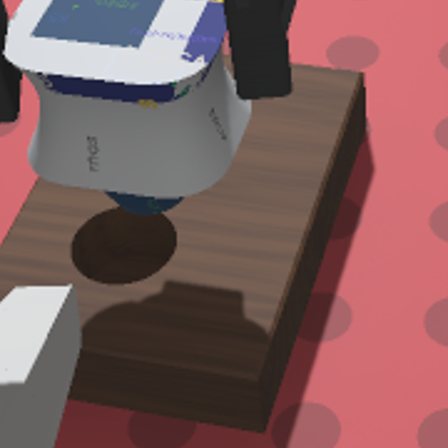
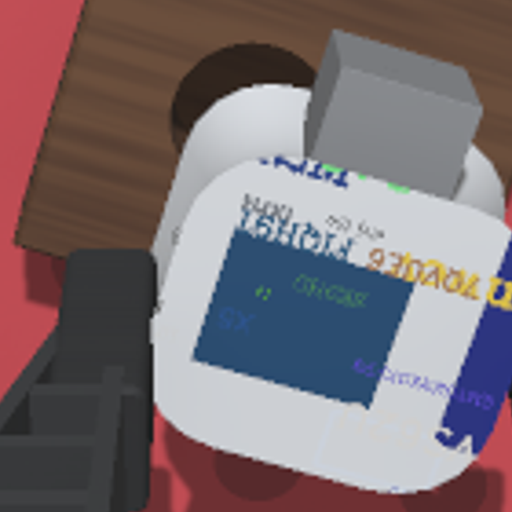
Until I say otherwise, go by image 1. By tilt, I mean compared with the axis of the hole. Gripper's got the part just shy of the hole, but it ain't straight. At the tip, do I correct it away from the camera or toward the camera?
Away
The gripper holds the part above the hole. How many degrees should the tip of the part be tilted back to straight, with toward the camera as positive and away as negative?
-2°
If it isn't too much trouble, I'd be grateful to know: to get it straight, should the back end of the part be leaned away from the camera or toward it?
Toward
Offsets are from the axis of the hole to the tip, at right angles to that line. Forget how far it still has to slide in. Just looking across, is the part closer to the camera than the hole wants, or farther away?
closer
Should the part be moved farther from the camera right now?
Yes
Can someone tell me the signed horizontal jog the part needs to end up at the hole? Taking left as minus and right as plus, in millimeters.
-6.2 mm
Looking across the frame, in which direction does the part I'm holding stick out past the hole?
To the right.
